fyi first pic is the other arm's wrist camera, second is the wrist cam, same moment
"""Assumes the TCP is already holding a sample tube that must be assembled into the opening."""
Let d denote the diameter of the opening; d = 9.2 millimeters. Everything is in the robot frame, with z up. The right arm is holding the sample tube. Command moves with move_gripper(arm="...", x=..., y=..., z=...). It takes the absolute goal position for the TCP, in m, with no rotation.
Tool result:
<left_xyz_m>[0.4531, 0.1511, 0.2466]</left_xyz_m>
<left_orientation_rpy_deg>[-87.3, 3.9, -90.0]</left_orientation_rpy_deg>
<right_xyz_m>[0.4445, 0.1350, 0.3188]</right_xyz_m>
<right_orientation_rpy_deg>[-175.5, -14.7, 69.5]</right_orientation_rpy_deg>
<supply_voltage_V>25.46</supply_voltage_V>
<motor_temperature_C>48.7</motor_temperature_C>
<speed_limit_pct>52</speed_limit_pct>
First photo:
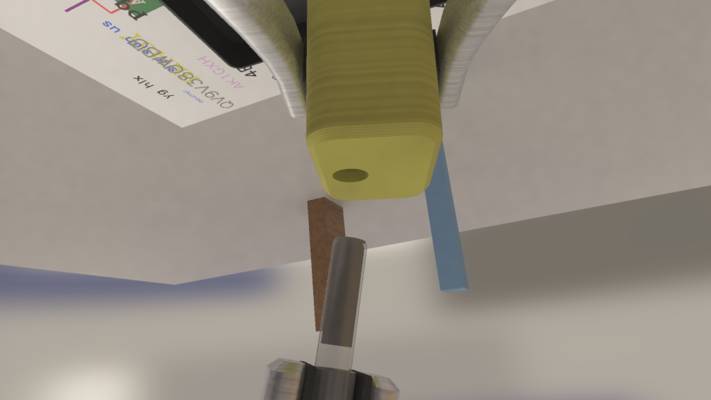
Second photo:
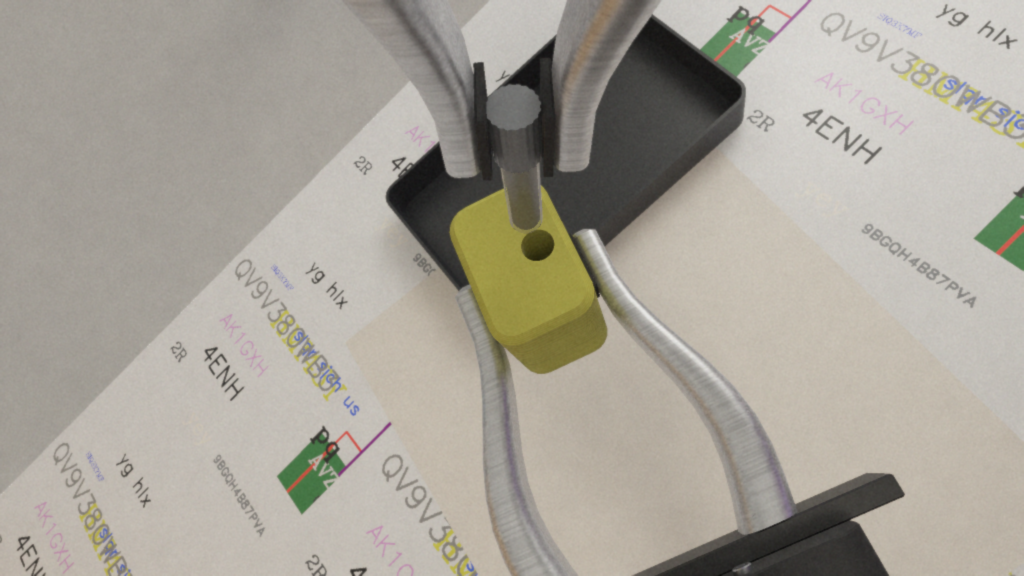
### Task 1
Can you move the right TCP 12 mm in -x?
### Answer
move_gripper(arm="right", x=0.4325, y=0.1350, z=0.3188)
